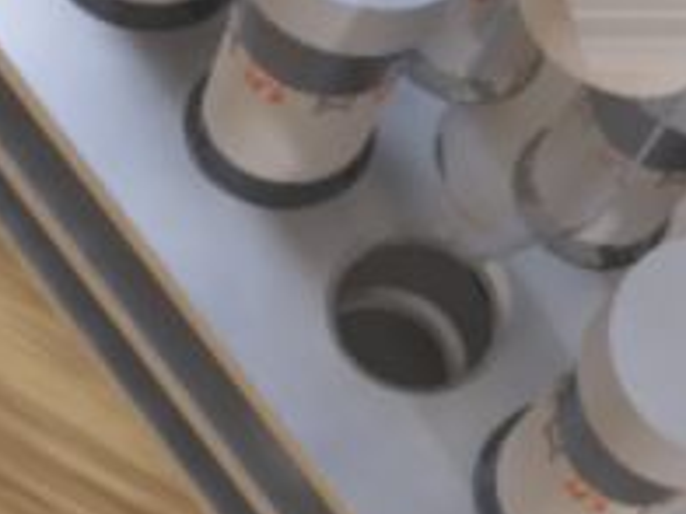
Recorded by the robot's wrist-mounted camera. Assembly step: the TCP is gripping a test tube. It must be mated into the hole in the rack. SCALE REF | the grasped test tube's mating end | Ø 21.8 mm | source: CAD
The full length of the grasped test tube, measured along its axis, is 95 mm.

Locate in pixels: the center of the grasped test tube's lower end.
[472, 246]
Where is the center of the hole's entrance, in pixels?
[421, 305]
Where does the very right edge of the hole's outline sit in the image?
[501, 323]
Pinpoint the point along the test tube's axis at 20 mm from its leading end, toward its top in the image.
[529, 155]
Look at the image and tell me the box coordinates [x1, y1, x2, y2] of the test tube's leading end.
[450, 227, 494, 265]
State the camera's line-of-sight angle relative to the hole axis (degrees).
27
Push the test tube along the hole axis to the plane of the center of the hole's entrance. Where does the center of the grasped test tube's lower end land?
[411, 335]
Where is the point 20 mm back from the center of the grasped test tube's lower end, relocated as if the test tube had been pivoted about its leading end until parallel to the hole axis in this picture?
[522, 172]
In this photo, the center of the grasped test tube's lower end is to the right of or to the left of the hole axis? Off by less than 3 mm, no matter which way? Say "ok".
ok
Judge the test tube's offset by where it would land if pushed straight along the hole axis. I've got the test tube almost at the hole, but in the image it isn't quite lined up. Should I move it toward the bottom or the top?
top
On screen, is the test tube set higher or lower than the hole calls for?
lower
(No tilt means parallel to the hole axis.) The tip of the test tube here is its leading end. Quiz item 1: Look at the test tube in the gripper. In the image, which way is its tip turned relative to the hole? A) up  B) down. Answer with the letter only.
B
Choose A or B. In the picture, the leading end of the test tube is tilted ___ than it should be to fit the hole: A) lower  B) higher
A
